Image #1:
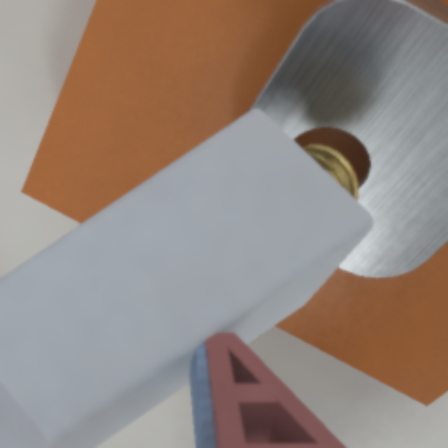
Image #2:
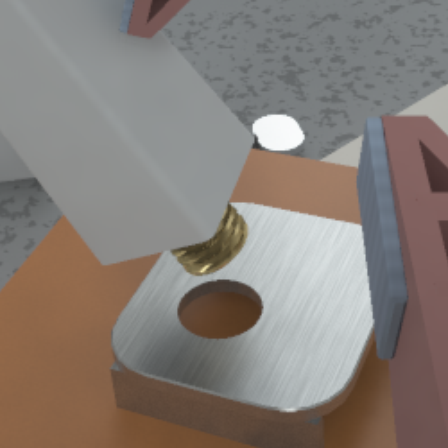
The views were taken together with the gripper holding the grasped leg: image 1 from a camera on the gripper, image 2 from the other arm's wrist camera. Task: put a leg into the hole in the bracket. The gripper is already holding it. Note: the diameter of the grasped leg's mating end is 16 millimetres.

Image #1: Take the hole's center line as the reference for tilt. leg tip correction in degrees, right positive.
-29
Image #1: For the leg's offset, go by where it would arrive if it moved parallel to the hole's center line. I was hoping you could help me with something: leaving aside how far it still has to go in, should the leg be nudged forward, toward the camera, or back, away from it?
back
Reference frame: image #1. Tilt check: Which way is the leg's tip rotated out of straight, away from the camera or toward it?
The tip is rotated 2° away from the camera.
